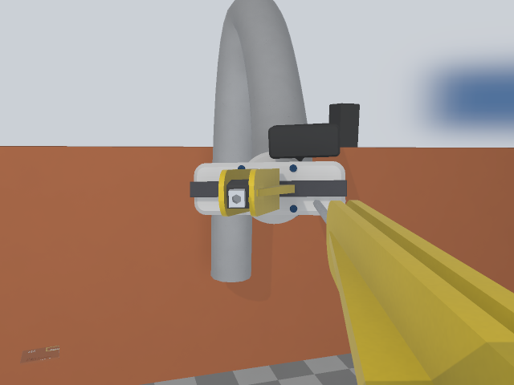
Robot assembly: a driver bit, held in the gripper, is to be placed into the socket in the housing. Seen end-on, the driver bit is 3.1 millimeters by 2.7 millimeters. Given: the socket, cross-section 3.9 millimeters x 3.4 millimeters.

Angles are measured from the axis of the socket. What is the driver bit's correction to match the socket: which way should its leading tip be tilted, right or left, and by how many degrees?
Right, 3 degrees

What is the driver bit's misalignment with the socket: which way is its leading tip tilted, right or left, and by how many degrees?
Left, 3 degrees

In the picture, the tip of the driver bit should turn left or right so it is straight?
right

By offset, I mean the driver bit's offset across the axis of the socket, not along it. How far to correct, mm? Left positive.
32 mm

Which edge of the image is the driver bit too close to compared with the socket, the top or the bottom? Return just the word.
bottom

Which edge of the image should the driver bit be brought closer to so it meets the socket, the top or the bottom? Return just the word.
top
